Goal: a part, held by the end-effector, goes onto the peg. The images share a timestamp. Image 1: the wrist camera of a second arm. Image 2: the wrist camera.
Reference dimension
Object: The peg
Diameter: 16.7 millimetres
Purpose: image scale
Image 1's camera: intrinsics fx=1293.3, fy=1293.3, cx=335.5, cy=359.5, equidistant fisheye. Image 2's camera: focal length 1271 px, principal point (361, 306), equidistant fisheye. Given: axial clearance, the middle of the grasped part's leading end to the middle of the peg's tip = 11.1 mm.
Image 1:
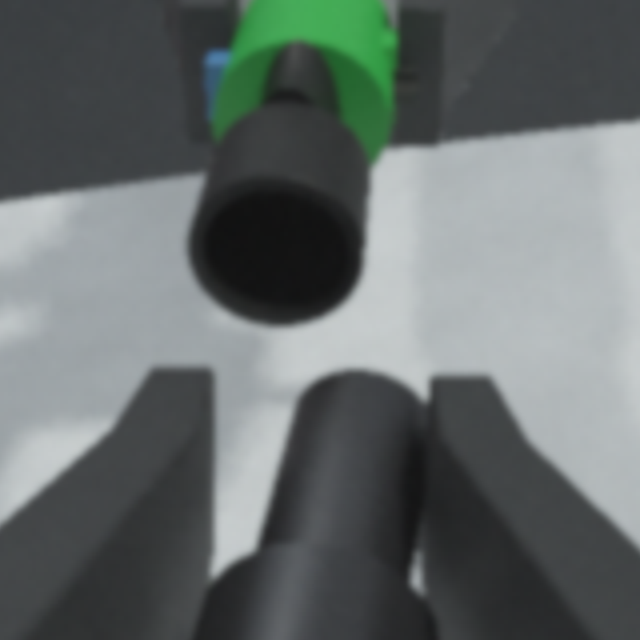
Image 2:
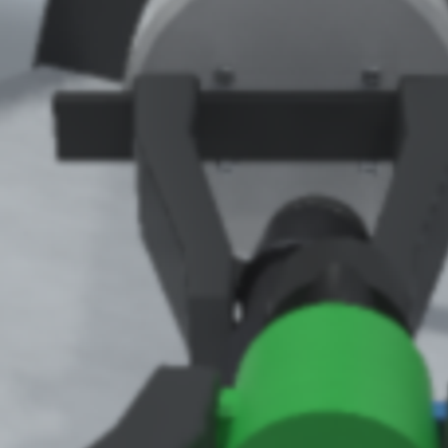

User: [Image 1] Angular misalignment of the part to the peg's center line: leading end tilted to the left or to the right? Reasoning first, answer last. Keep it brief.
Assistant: Leading end at (275, 254)
50 mm back along its center line: (308, 82)
If it were straight, that would be at (337, 85)
The difference has a component of 28.3 px to the left
At about 6.62 px/mm, that's 28.3 / 6.62 = 4.3 mm
Its back end leans asin(4.3 / 50) = 5° that way, so its leading end points to the right
Answer: right
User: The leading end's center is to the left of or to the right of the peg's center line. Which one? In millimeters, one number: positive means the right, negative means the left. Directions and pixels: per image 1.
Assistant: -15.2
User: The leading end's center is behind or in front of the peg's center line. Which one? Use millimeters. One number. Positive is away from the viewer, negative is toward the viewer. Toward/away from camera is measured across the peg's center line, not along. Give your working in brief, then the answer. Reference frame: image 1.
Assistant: Image 1: leading end at (275, 254), peg at (362, 425)
Image 2: leading end at (339, 303), peg at (270, 362)
Let g be the gap along the axis, d the offset away from image 1's camera, and s the offset to the right in image 1
s ≈ -15.2 mm
In image 1 it looks 17.5 mm out along the axis: 0.63 g - 0.77 d - 0.06 s = 17.5
In image 2 it looks -12.4 mm out along the axis: 0.41 g + 0.78 d + 0.48 s = -12.4
Solving: g = 11.2 mm, d = -12.4 mm
Answer: -12.4
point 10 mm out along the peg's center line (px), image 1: (373, 375)
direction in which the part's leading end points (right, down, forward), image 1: [-0.06, 0.59, -0.81]
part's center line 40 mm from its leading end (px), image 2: (334, 410)
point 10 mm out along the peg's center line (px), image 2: (261, 386)
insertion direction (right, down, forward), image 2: [0.09, -0.34, 0.94]
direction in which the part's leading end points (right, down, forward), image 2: [0.00, -0.34, 0.94]
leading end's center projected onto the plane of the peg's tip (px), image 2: (346, 280)
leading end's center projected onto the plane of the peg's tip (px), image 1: (257, 306)
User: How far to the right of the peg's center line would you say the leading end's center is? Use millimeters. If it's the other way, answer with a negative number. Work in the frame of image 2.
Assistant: 7.1
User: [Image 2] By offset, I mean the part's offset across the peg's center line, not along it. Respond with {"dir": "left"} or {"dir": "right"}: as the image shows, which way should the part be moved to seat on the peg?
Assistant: {"dir": "left"}
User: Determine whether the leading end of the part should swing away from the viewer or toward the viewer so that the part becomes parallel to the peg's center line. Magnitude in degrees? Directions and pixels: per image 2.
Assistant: toward, 2 deg
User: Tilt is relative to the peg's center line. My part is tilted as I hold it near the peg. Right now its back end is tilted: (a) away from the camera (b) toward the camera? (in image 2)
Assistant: b
